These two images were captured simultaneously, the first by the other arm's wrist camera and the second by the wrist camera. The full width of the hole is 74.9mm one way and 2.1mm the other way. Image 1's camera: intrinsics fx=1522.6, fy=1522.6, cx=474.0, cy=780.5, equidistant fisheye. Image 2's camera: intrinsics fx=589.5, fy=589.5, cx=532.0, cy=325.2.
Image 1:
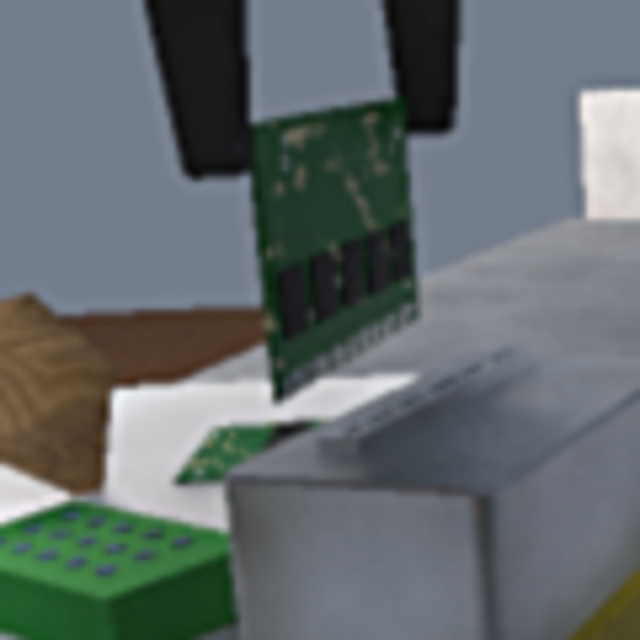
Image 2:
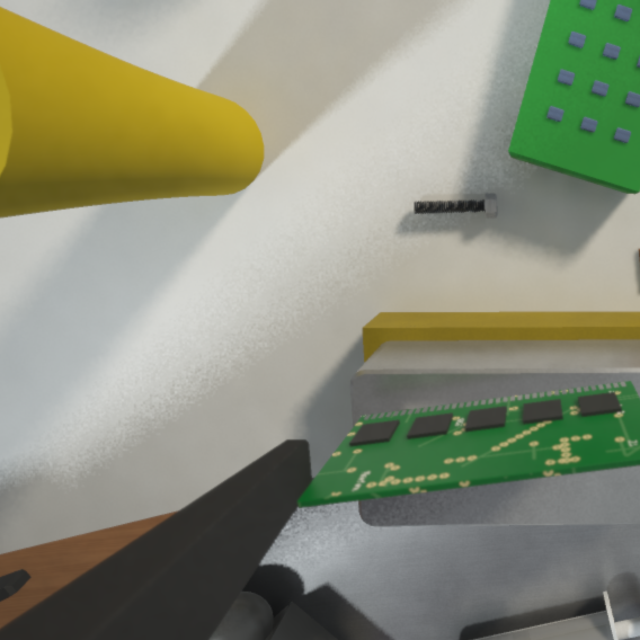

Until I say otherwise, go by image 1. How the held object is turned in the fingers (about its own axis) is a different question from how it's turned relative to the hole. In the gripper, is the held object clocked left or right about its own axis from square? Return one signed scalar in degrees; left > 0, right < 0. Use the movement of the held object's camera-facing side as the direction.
-8
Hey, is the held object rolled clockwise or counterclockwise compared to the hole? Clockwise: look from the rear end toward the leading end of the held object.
Counterclockwise
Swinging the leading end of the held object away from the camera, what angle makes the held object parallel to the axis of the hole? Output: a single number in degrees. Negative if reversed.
-1
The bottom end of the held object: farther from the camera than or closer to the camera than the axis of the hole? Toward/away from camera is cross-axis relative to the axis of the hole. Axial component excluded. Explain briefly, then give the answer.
Image 1: leading end at (355, 355), hole at (437, 386)
Image 2: leading end at (496, 400), hole at (538, 425)
Let g be the gap along the axis, d the offset away from image 1's camera, and s the offset to the right in image 1
s ≈ -15.0 mm
In image 1 it looks 6.9 mm out along the axis: 0.98 g + 0.2 d + 0.01 s = 6.9
In image 2 it looks -11.2 mm across the axis (right is positive): 0.92 d + 0.39 s = -11.2
Solving: g = 8.4 mm, d = -5.8 mm
=> Closer
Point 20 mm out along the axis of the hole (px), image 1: (430, 284)
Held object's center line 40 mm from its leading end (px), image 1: (336, 143)
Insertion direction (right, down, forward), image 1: [0.05, 0.89, 0.45]
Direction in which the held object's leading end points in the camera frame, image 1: [0.06, 0.88, 0.46]
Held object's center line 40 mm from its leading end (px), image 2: (484, 467)
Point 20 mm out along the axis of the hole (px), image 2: (541, 454)
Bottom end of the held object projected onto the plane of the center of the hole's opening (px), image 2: (497, 390)
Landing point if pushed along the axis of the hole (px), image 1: (358, 398)
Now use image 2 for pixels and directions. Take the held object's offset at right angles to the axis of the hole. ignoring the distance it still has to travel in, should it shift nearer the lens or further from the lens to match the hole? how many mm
further from the lens, 10.4 mm
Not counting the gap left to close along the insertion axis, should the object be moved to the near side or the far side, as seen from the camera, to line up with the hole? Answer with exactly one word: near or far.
far
